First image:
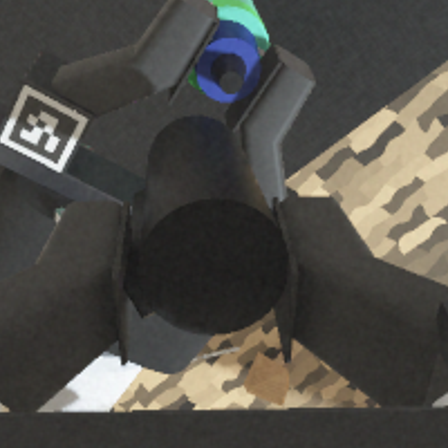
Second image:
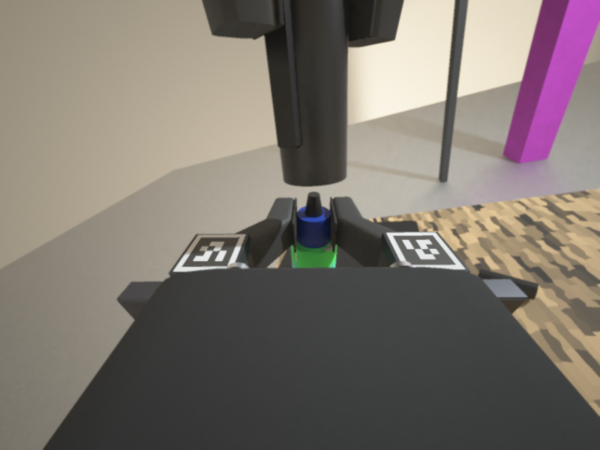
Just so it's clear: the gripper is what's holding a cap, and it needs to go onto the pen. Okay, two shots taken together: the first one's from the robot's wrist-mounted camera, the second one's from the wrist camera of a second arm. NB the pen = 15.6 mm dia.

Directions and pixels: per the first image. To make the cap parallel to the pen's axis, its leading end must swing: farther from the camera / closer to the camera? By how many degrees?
Closer, 8°
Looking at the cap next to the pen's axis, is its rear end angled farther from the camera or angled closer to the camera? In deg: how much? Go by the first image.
Closer, 8°
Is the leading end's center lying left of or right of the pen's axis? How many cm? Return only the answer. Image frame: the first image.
Left, 0.91 cm
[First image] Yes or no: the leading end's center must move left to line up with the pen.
No
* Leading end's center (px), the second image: (314, 178)
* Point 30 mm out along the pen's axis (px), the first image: (243, 139)
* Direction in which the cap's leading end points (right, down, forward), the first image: [-0.01, -0.42, 0.91]
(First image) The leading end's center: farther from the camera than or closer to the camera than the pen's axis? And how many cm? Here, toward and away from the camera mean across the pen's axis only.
Farther, 1.12 cm
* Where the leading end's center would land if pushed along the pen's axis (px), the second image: (314, 212)
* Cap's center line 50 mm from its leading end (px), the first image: (213, 269)
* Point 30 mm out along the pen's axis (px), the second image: (314, 108)
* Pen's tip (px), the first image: (231, 83)
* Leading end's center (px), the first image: (195, 163)
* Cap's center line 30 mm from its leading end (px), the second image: (308, 56)
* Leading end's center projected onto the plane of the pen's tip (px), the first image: (194, 140)
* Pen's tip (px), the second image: (313, 194)
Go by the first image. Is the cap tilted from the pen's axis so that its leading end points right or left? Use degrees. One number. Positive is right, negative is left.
-3
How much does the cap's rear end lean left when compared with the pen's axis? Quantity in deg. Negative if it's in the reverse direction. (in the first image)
-3
